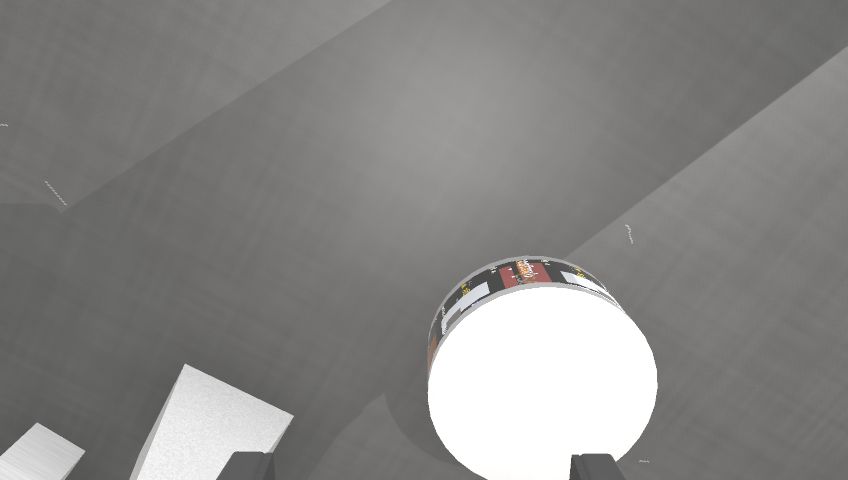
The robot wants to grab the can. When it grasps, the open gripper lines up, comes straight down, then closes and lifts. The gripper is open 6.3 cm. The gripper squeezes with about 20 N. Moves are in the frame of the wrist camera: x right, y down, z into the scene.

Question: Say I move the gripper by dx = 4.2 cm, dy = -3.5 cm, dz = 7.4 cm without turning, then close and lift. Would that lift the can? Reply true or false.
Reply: false

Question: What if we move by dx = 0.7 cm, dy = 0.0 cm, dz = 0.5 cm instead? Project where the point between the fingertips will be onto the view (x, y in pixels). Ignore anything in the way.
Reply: (455, 467)
